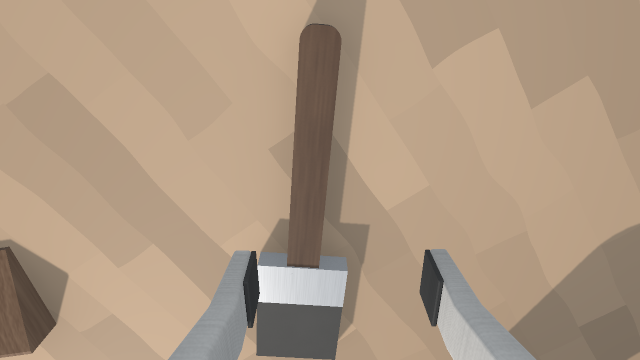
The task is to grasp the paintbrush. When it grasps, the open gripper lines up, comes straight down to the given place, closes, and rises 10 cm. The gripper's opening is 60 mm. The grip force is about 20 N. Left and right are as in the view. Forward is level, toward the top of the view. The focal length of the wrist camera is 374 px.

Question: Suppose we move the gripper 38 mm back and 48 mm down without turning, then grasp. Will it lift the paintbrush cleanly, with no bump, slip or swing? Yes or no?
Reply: No

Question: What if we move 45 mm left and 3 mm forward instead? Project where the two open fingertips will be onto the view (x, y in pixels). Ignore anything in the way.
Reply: [132, 266] and [297, 265]

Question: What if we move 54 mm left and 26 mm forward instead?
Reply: [90, 209] and [269, 208]

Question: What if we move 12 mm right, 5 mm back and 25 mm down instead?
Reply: [294, 244] and [432, 243]

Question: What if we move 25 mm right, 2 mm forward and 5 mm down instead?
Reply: [327, 258] and [486, 257]

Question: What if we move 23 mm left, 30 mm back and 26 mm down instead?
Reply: [221, 289] and [350, 288]

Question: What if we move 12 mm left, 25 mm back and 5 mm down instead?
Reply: [234, 314] and [381, 313]

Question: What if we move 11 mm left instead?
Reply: [229, 272] and [392, 271]

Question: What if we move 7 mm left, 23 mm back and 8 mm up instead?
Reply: [241, 335] and [402, 334]
